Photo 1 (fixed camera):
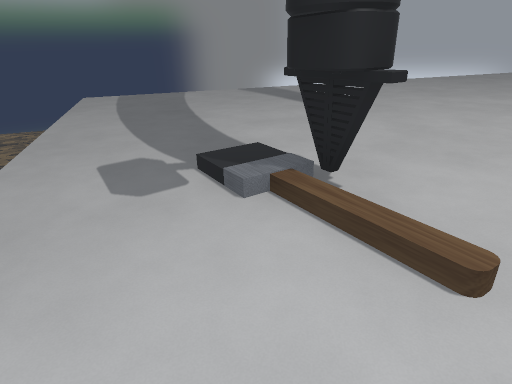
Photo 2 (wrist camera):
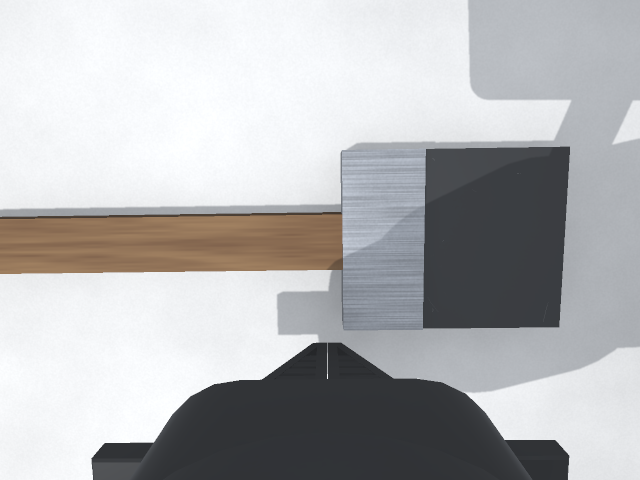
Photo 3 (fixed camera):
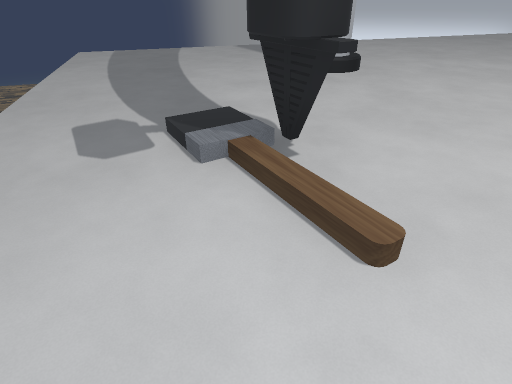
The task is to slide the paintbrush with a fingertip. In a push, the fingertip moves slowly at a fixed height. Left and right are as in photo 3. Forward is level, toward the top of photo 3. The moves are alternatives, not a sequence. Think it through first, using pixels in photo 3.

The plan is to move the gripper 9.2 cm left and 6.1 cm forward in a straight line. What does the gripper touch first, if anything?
Path of the gripper's tip: (290, 137) to (181, 112)
Height above the table: 0.6 cm to 0.6 cm
After 1.6 cm, a finger hits the paintbrush at (269, 126).
Answer: The paintbrush

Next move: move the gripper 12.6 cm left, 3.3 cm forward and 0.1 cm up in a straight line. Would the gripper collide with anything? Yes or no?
Path of the gripper's tip: (290, 137) to (133, 122)
Height above the table: 0.6 cm to 0.7 cm
After 1.0 cm, a finger hits the paintbrush at (274, 128).
Answer: Yes

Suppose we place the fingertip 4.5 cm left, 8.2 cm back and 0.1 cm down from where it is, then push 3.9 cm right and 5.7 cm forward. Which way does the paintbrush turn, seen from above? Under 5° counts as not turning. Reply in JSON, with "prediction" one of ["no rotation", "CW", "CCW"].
Center of mass: (241, 146)
Path: (217, 198) to (284, 152)
Looking along the push, its line passes 2.8 cm right of the center of mass.
Pushing on the right turns it counterclockwise.
Answer: {"prediction": "CCW"}

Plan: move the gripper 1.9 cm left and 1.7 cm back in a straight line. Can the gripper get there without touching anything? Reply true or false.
Path of the gripper's tip: (290, 137) to (264, 146)
Height above the table: 0.6 cm to 0.6 cm
After 0.7 cm, a finger hits the paintbrush at (274, 128).
Answer: false

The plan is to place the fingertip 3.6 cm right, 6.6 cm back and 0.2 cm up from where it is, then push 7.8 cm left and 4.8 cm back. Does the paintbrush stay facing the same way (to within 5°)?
Center of mass: (241, 146)
Path: (367, 177) to (216, 233)
Looking along the push, its line passes 7.9 cm left of the center of mass.
Pushing on the left turns it clockwise.
Answer: No

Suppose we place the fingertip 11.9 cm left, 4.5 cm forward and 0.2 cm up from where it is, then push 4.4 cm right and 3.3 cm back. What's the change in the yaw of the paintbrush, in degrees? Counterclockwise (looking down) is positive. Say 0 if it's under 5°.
Center of mass: (241, 146)
Path: (146, 116) to (190, 129)
The line of the push goes through the center of mass.
That leaves almost no lever to turn it.
Answer: 0

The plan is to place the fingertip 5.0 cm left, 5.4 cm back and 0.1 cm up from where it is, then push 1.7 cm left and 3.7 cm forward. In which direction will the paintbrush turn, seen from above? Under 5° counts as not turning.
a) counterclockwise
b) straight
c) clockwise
Center of mass: (241, 146)
Path: (213, 170) to (195, 145)
Looking along the push, its line passes 2.8 cm left of the center of mass.
Pushing on the left turns it clockwise.
Answer: c

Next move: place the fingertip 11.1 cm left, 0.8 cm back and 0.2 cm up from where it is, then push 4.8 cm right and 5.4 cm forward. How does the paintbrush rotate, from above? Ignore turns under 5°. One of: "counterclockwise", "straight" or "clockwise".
Center of mass: (241, 146)
Path: (135, 138) to (211, 115)
Looking along the push, its line passes 6.3 cm left of the center of mass.
Pushing on the left turns it clockwise.
Answer: clockwise
